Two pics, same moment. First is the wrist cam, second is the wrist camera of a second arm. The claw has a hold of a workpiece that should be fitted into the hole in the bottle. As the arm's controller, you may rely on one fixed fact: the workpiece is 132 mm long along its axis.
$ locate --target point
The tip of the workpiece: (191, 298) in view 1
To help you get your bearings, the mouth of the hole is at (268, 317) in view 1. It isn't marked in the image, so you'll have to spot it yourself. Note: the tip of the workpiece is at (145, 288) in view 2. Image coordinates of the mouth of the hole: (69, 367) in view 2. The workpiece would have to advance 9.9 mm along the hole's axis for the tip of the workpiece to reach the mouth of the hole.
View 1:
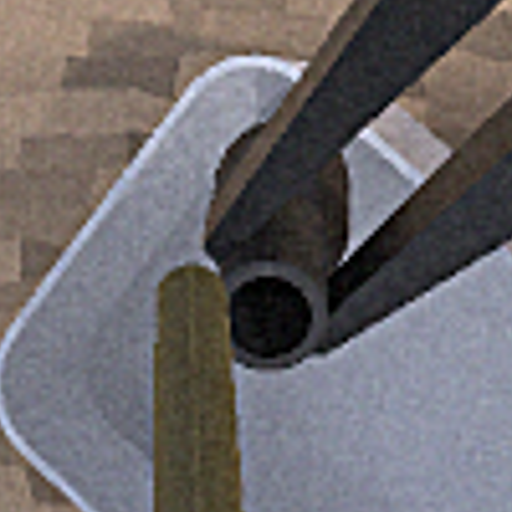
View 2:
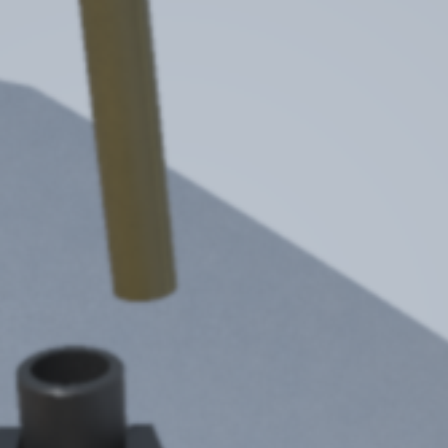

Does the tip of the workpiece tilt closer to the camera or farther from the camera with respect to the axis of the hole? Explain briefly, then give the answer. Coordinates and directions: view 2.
If it were straight, the workpiece would be seen about 68° from end-on
It's seen about 67° from end-on
Its rear end leans 68 - 67 = 1° closer to the camera, so its tip points farther from the camera
=> Farther
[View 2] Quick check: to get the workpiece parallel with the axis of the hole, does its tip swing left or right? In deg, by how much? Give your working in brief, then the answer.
Tip at (145, 288)
30 mm back along its center line: (120, 59)
If it were straight, that would be at (139, 57)
The difference has a component of 19.4 px left
At about 8.32 px/mm, that's 19.4 / 8.32 = 2.3 mm
Its rear end leans asin(2.3 / 30) = 4° that way, so its tip points right
=> Left, 4°
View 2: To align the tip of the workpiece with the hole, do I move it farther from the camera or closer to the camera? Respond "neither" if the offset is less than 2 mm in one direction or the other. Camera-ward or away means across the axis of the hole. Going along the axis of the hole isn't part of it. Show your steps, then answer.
View 2: tip at (145, 288), hole at (69, 367)
View 1: tip at (191, 298), hole at (268, 317)
Let g be the gap along the axis, d the offset away from view 2's camera, and s the offset to the right in view 2
s ≈ 10.2 mm
In view 2 it looks 9.5 mm out along the axis: 0.9 g + 0.43 d - 0.02 s = 9.5
In view 1 it looks -1.3 mm out along the axis: 0.33 g + 0.76 d - 0.56 s = -1.3
Solving: g = 10.1 mm, d = 1.4 mm
=> neither
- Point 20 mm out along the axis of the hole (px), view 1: (262, 374)
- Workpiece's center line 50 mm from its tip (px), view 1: (197, 477)
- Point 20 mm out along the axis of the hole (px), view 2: (61, 221)
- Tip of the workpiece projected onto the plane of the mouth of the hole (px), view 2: (147, 358)
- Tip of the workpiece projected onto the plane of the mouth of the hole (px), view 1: (197, 272)
